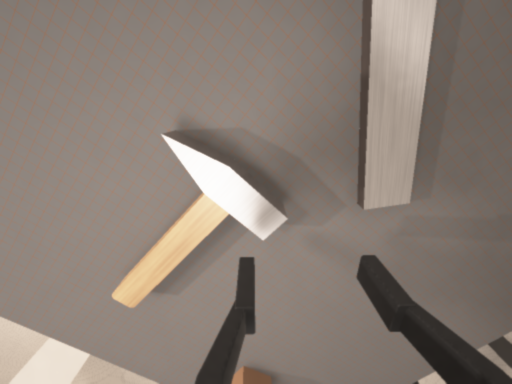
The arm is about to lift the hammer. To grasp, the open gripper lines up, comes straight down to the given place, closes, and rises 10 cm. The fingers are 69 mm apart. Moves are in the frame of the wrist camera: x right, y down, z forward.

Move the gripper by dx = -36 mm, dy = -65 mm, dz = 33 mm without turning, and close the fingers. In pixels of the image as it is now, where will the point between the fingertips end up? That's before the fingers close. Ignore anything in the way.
(252, 173)

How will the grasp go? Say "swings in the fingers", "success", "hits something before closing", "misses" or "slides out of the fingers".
hits something before closing

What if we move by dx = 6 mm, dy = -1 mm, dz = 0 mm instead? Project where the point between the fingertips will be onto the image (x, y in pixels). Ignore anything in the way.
(316, 266)

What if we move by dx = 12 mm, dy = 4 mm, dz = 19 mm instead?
(315, 263)
